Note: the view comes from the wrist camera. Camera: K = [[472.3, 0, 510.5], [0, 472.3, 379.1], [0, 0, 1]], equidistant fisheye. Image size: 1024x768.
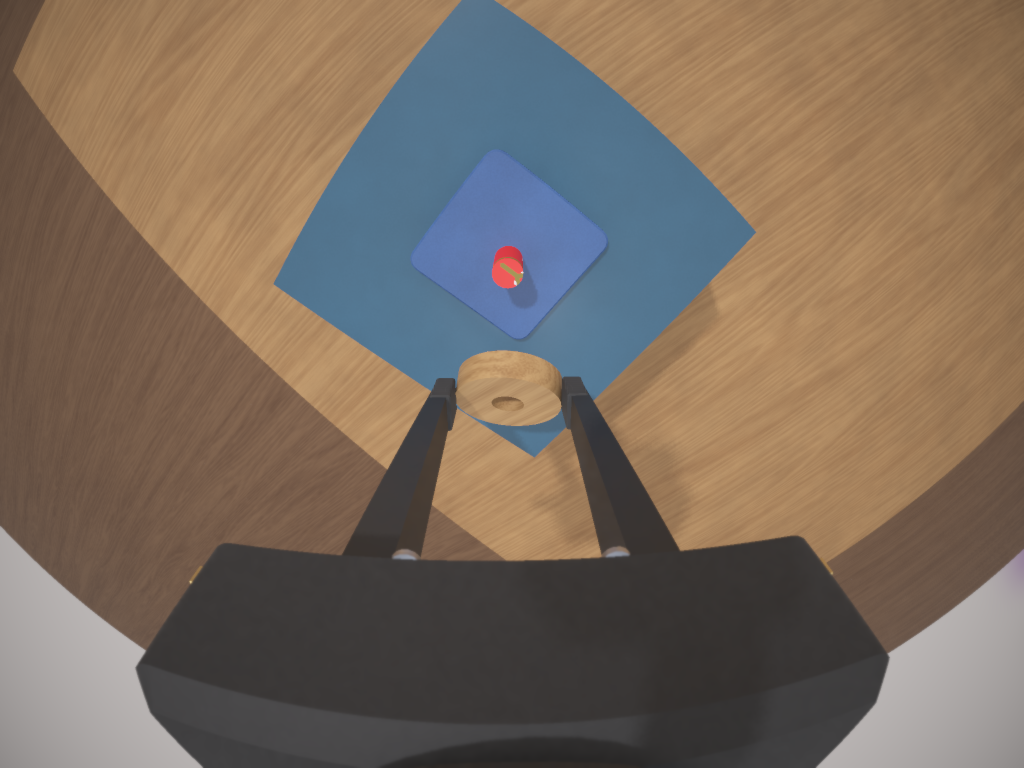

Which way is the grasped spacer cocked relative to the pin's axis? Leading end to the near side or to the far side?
near side

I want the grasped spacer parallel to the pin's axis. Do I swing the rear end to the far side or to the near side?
near side

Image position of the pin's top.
(507, 273)

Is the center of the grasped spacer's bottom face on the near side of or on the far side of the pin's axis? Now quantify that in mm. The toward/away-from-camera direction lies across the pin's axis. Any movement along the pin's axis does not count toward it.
far side, 41 mm

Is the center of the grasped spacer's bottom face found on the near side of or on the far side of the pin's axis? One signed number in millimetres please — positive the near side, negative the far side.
-41

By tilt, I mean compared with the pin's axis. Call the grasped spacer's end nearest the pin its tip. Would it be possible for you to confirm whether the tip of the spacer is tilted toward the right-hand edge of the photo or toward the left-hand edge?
It is tilted toward the right-hand edge.

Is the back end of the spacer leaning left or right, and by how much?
Left, 3°

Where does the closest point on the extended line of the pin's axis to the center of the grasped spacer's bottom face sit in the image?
(506, 281)

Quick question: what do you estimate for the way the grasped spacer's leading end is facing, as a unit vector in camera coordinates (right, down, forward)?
[0.09, -0.87, 0.49]

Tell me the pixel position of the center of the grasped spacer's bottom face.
(510, 378)

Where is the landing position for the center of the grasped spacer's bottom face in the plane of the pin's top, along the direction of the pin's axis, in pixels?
(510, 365)

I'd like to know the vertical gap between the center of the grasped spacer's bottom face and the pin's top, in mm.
11 mm

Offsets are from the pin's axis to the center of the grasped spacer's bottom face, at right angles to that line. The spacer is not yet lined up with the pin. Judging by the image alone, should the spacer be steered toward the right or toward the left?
Toward the left

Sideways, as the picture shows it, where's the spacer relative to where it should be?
Too far right

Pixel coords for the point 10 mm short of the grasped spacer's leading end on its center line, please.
(508, 400)

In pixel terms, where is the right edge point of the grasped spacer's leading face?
(561, 383)

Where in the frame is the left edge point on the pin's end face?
(491, 272)
